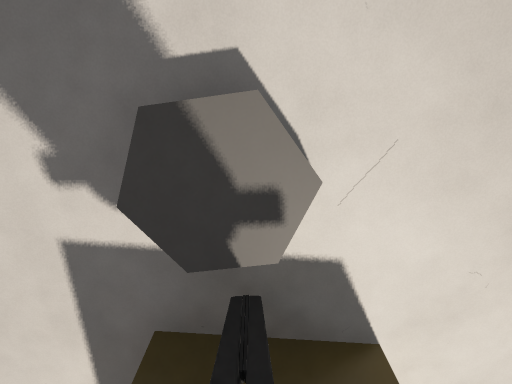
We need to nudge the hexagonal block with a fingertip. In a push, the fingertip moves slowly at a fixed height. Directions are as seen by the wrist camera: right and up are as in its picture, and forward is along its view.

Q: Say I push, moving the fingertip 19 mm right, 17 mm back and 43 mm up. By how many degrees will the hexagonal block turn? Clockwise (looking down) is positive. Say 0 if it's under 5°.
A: -23

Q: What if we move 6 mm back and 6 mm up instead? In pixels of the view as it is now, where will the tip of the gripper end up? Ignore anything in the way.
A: [246, 294]
